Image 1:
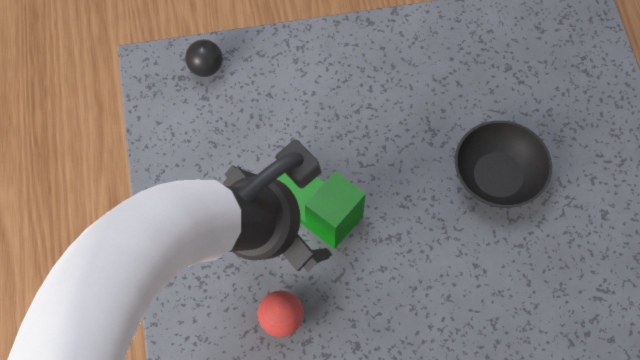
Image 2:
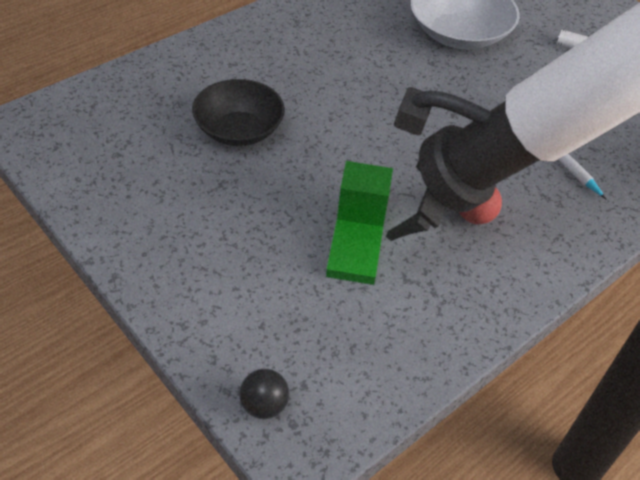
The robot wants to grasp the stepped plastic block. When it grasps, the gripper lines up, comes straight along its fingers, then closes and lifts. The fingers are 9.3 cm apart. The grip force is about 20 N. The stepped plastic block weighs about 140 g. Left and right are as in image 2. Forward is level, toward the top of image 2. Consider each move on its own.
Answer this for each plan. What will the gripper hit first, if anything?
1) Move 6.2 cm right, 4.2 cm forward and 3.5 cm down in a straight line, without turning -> Nothing
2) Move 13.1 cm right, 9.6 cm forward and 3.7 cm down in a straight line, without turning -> The ball
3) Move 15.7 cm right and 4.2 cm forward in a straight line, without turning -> Nothing
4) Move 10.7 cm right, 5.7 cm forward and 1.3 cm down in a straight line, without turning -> Nothing
